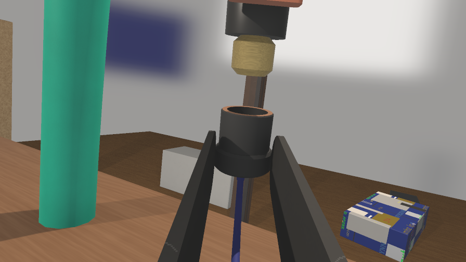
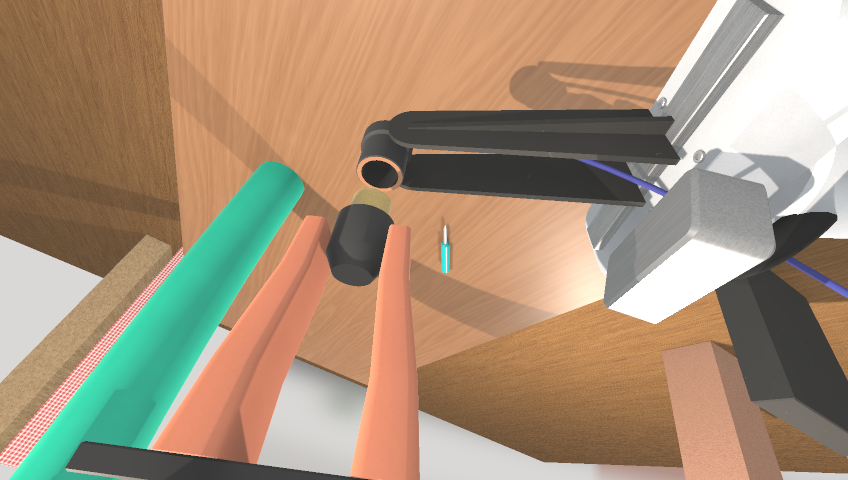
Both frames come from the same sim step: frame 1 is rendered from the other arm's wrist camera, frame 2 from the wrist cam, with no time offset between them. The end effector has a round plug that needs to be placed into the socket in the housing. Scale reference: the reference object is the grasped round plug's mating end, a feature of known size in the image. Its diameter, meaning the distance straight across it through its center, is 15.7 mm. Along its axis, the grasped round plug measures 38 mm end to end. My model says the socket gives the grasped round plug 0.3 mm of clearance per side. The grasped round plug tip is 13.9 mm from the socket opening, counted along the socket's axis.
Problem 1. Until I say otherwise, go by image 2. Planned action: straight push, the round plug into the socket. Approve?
Yes. It's lined up and straight, so push it straight in.

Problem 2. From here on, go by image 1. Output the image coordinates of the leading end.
[251, 75]

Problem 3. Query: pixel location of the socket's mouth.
[247, 110]

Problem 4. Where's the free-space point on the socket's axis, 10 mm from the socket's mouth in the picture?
[250, 85]

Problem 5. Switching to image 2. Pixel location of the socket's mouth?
[379, 174]

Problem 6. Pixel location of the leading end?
[373, 197]

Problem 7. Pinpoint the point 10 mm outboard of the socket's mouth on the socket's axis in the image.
[375, 191]

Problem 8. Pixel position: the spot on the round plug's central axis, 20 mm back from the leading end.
[363, 235]

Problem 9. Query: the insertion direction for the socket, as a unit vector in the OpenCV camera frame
[0.11, -0.79, 0.60]

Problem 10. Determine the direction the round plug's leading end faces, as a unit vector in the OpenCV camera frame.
[0.11, -0.79, 0.60]

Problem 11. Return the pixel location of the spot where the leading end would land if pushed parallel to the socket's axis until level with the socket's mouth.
[379, 174]

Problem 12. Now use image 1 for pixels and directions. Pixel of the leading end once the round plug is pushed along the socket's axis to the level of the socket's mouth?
[247, 110]
